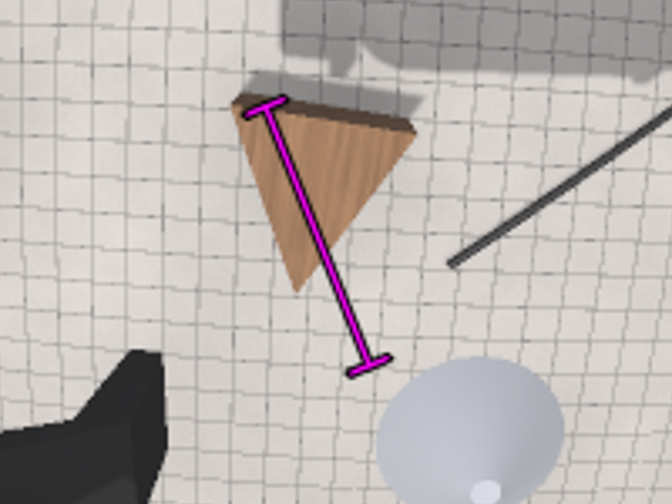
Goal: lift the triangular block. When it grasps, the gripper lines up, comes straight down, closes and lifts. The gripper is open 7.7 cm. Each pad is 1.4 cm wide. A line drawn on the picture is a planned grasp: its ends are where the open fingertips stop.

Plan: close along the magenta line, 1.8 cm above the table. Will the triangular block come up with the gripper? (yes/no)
no
